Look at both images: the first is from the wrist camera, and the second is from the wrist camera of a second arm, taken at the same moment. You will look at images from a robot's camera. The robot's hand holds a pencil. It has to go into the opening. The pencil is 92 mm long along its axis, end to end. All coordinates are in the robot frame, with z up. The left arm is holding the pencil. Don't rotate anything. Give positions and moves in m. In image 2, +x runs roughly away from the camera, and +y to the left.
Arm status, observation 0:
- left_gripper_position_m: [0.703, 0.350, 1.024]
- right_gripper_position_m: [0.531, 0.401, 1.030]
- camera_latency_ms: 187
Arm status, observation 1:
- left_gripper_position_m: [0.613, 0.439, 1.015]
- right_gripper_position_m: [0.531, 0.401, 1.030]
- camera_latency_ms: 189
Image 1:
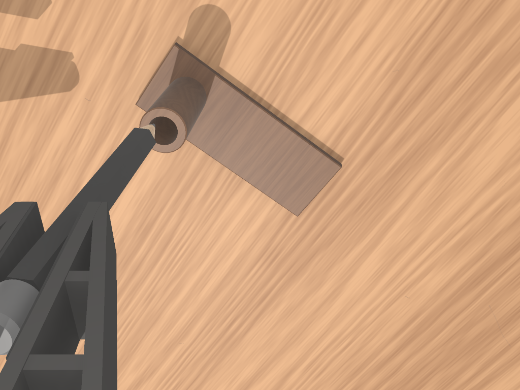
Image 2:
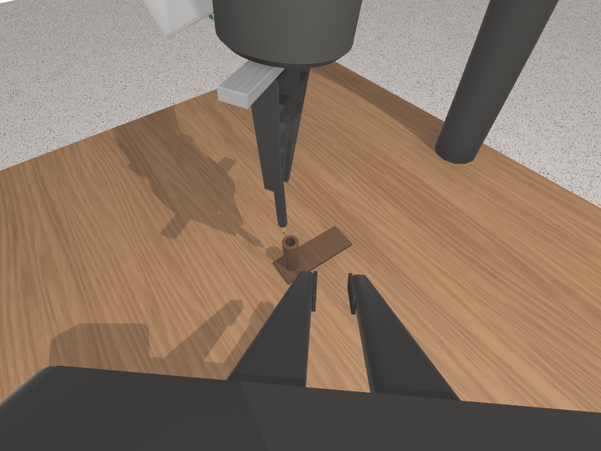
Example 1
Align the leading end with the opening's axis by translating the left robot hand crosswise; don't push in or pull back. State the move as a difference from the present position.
[-0.002, -0.005, 0.000]
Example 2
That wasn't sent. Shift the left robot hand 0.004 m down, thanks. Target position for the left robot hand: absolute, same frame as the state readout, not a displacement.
[0.613, 0.439, 1.011]
